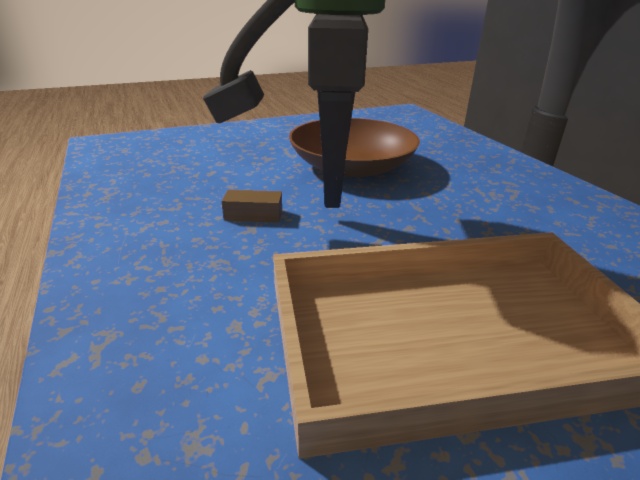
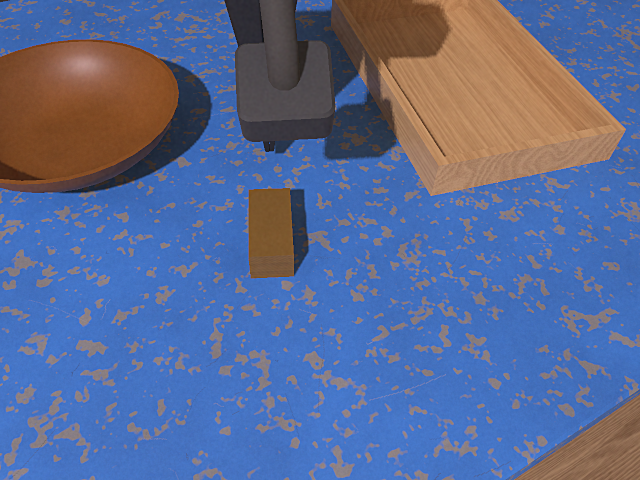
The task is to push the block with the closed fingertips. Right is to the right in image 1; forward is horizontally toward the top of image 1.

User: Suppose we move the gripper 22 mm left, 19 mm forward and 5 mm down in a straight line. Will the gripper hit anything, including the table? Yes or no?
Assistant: No
